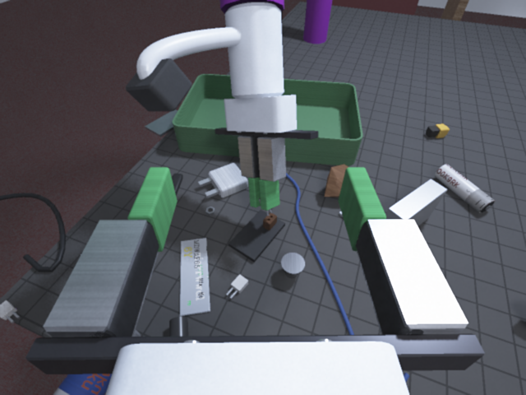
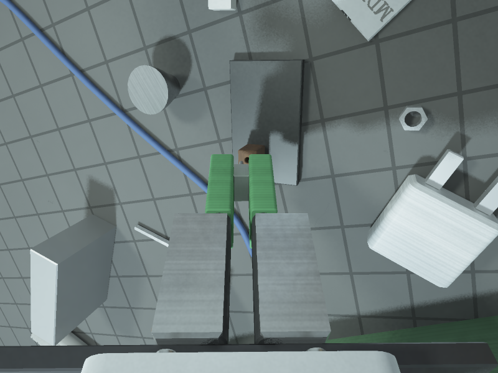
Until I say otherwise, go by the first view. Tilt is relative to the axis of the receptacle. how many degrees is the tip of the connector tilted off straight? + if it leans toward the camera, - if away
+14°
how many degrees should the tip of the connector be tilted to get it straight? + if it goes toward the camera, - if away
-14°
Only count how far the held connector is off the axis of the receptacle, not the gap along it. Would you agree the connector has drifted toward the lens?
Yes
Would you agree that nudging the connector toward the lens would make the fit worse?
Yes
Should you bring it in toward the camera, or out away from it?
Out away from it
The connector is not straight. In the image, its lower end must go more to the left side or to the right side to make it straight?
left
